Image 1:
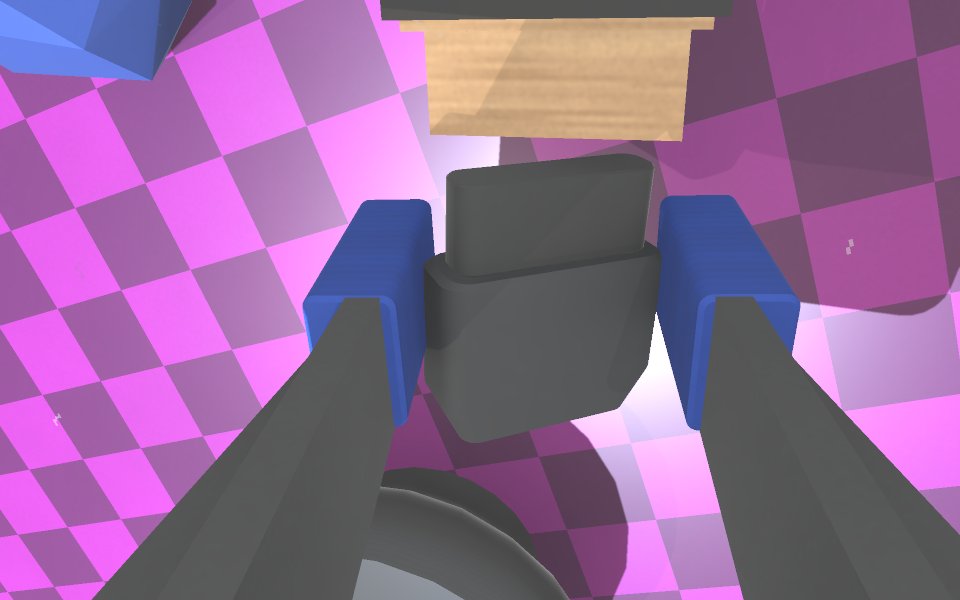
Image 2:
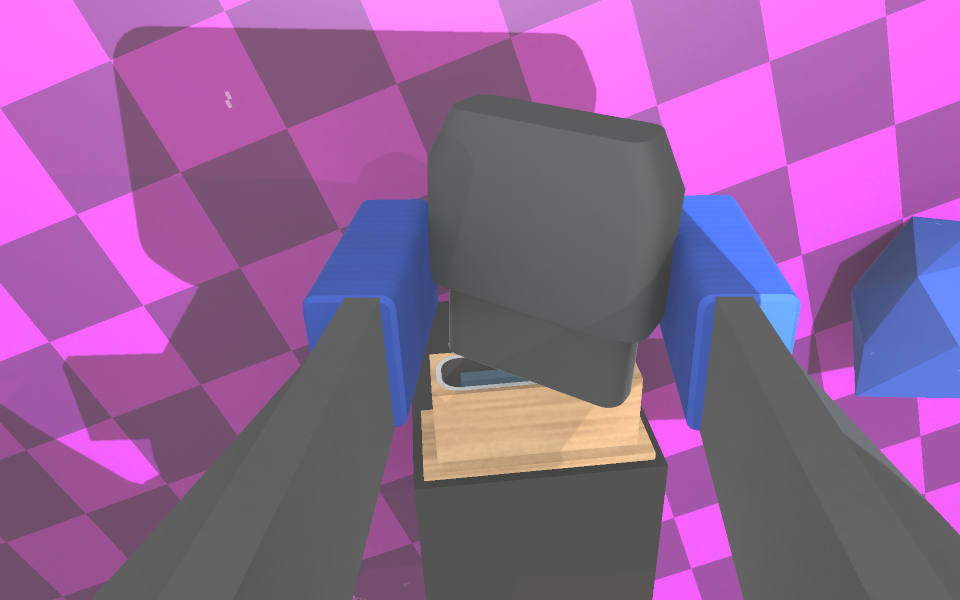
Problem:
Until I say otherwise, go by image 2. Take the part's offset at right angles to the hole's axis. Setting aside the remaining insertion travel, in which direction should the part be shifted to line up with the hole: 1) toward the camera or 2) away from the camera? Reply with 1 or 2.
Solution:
2

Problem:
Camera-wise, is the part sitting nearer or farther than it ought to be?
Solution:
nearer

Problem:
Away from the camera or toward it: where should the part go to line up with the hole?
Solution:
Away from it

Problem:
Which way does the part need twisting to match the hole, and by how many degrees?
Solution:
Counterclockwise, 37°

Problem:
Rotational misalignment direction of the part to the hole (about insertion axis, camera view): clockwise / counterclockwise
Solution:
clockwise

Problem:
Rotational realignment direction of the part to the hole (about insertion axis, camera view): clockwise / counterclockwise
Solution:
counterclockwise

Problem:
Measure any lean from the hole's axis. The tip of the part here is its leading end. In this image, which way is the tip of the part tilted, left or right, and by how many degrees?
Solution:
Left, 4 degrees

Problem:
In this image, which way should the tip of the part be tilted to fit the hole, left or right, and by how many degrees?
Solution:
Right, 4 degrees

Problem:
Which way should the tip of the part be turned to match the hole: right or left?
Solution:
Right

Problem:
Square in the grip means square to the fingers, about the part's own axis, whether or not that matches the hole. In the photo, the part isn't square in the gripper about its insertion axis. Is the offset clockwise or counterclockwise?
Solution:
Clockwise
